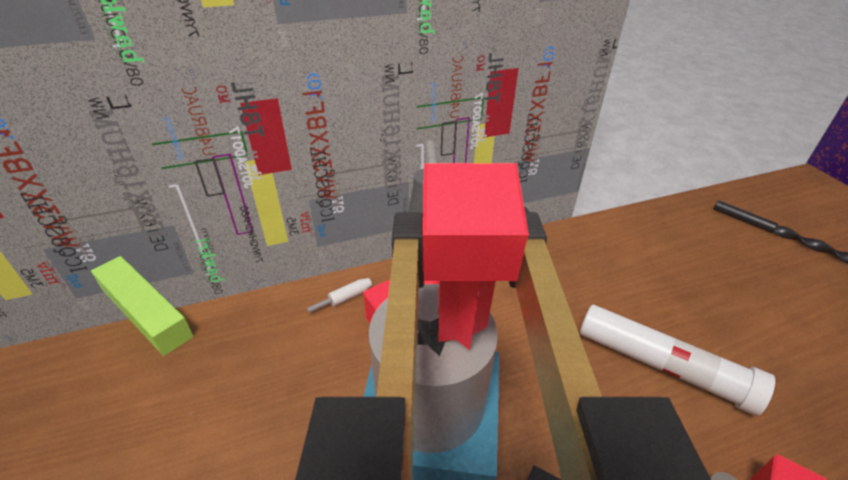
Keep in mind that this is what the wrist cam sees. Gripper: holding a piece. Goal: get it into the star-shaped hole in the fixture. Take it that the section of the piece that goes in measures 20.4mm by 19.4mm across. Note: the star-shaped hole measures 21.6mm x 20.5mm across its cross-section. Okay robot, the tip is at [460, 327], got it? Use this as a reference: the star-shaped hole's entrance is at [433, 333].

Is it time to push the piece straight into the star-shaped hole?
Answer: Not yet. Swing the piece's back end 10° farther from the camera, pivoting on its tip. Turn it 7° clockwise, as seen from its back end. Shift the piece 10.2 mm left and 1.7 mm closer to the camera. Then slide it straight in.

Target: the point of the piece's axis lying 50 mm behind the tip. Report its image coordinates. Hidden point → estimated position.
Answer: [467, 250]

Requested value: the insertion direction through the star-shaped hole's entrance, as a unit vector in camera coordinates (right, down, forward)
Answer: [-0.02, 0.76, 0.65]

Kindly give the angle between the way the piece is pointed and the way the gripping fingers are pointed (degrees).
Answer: 71°

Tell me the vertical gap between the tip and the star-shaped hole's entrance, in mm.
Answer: 2.7 mm

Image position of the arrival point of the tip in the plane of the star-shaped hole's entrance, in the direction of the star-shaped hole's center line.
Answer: [459, 332]
